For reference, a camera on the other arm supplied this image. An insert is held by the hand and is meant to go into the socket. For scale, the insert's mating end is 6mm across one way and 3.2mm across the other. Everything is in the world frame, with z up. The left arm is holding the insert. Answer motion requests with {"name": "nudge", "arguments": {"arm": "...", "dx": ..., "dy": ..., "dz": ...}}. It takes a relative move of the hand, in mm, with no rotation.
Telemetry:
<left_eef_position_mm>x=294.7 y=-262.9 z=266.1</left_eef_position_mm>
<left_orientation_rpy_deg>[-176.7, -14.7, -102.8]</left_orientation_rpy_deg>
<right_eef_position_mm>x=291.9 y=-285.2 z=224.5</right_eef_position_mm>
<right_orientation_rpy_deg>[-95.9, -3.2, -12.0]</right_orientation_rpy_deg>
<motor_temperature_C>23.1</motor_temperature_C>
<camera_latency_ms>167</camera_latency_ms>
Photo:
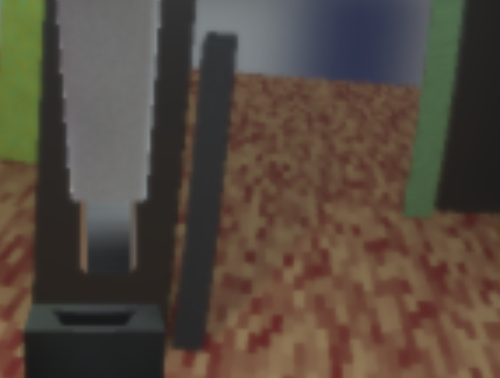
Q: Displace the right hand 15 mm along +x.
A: {"name": "nudge", "arguments": {"arm": "right", "dx": 15.0, "dy": 0.0, "dz": 0.0}}
